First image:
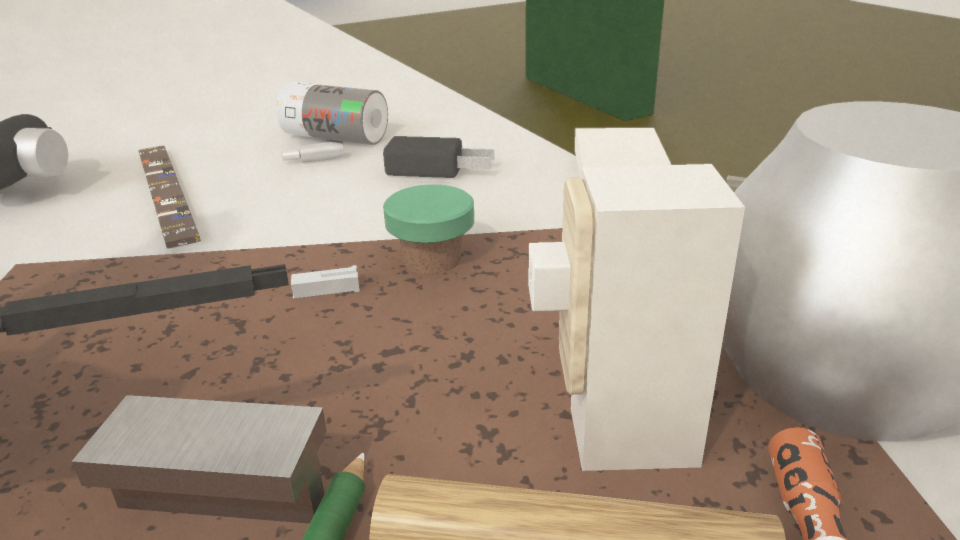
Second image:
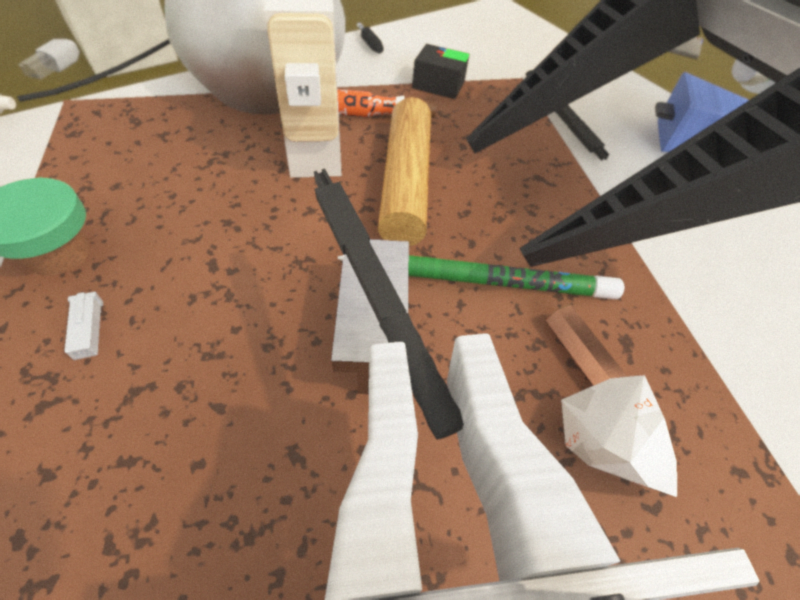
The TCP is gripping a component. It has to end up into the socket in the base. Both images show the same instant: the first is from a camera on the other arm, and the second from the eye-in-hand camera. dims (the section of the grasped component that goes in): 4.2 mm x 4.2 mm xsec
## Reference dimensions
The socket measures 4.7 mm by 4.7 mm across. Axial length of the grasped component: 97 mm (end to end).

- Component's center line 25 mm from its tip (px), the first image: (184, 290)
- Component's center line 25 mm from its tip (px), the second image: (344, 222)

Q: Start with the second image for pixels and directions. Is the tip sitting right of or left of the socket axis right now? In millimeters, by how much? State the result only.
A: 5.7 mm right

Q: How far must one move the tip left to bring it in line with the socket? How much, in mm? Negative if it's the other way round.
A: 5.7

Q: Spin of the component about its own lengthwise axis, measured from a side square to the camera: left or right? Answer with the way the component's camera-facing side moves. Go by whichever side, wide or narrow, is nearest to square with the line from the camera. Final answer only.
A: Right
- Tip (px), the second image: (319, 174)
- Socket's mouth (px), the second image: (303, 91)
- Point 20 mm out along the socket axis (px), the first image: (455, 278)

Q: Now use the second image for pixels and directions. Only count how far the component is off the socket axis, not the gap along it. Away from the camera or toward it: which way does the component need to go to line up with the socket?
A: away
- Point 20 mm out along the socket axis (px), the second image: (303, 118)

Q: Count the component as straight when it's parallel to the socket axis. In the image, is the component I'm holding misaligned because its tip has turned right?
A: No

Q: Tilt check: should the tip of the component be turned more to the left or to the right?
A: right

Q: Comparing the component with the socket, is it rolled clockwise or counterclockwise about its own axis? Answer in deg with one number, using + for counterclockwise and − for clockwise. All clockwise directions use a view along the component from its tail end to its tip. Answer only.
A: 3
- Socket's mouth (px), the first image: (530, 276)
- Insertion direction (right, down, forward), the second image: [-0.12, -0.80, 0.58]
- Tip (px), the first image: (287, 274)
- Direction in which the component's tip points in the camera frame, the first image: [0.95, -0.16, 0.26]
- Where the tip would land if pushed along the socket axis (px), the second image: (316, 76)
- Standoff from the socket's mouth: 62.9 mm
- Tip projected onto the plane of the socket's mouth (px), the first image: (532, 267)
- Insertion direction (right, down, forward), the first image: [1.00, -0.03, 0.00]
